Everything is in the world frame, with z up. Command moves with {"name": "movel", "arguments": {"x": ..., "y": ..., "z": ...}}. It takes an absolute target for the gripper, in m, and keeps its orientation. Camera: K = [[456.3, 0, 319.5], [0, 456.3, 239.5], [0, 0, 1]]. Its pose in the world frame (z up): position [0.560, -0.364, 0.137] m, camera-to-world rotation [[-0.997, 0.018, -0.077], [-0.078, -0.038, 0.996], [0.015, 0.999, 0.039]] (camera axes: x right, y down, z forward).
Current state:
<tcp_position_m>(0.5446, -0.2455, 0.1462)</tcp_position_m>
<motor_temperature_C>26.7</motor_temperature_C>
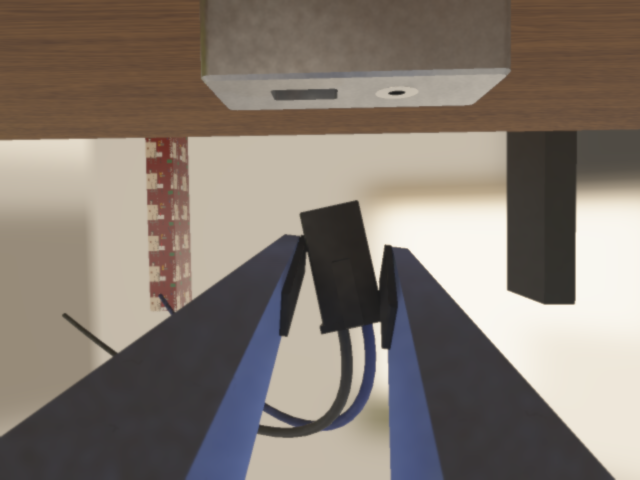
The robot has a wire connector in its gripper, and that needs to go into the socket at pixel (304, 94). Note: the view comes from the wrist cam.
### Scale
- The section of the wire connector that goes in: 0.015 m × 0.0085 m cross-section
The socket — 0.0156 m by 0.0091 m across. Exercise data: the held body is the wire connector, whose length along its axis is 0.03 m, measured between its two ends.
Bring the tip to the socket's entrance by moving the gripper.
{"name": "movel", "arguments": {"x": 0.5506, "y": -0.2513, "z": 0.1192}}
